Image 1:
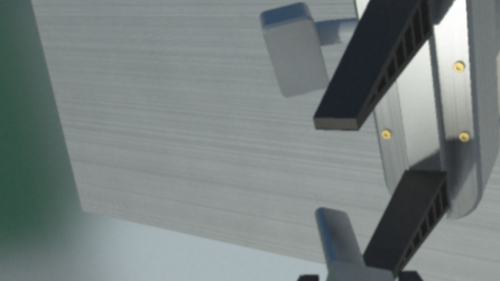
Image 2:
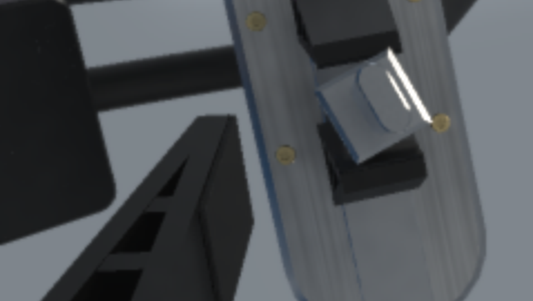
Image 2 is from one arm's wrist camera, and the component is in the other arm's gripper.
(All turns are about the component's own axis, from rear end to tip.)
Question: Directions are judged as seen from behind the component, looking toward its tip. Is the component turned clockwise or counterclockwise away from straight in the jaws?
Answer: Clockwise
